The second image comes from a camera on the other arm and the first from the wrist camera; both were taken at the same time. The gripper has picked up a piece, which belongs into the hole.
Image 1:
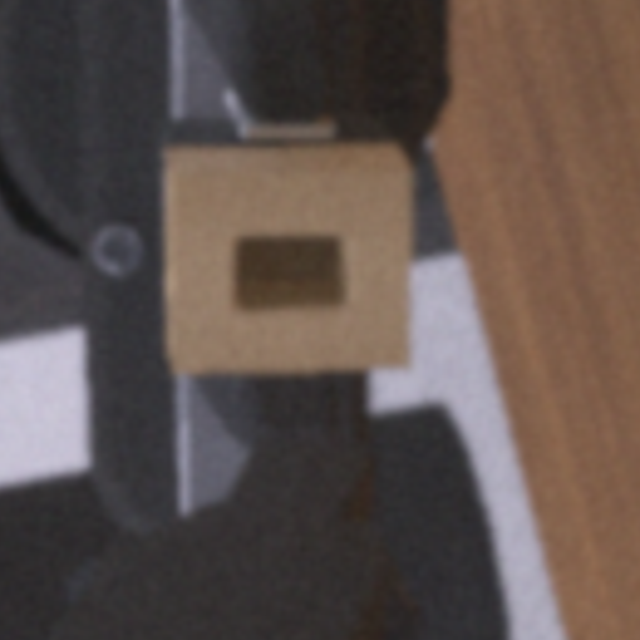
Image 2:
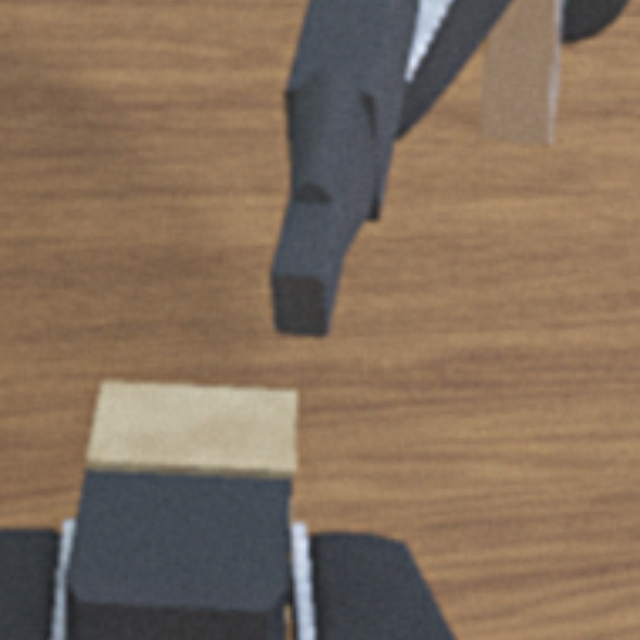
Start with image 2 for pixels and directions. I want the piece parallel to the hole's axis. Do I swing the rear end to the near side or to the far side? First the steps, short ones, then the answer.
Leading end at [298, 306]
30 mm back along its center line: [348, 87]
If it were straight, that would be at [305, 154]
The difference has a component of 76.6 px to the near side
At about 9.49 px/mm, that's 76.6 / 9.49 = 8.1 mm
Its rear end leans asin(8.1 / 30) = 16° that way, so its leading end points to the far side
So: far side
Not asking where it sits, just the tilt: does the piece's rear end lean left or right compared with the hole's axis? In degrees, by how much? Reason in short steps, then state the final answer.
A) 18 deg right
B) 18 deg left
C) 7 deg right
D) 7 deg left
Leading end at [298, 306]
30 mm back along its center line: [348, 87]
If it were straight, that would be at [305, 154]
The difference has a component of 36.8 px right
At about 10.41 px/mm, that's 36.8 / 10.41 = 3.5 mm
Its rear end leans asin(3.5 / 30) = 7° that way, so its leading end points left
So: C
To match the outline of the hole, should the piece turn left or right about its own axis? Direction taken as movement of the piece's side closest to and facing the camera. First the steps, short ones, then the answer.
Across its leading end, its midline runs from [270, 304] to [327, 308]
Matched to the hole, that would run from [270, 302] to [327, 310]
So it's rolled about 4° left
So: right
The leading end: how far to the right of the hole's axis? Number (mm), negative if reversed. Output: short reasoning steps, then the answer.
Leading end at [298, 306], hole at [197, 485]
Gap along the axis ≈ 26.7 mm
Pushed straight in, it lands at [290, 486]
Its miss has a component of 92.8 px right
Scale that way ≈ 13.71 px/mm
Offset = 92.8 / 13.71 = 6.8 mm
So: 6.8
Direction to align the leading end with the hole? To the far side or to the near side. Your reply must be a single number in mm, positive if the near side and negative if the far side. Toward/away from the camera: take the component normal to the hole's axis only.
-0.6
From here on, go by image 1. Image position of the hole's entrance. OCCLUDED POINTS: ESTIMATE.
[291, 271]
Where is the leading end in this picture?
[315, 474]
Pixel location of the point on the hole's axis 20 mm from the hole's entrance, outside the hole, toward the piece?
[311, 339]
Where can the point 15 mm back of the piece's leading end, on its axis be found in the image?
[263, 580]
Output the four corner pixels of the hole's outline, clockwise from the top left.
[233, 235], [348, 233], [349, 308], [234, 310]
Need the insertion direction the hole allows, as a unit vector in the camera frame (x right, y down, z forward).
[-0.02, -0.14, 0.99]
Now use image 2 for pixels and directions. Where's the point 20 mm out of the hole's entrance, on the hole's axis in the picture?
[213, 346]
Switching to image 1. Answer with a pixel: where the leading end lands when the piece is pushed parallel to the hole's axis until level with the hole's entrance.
[288, 368]
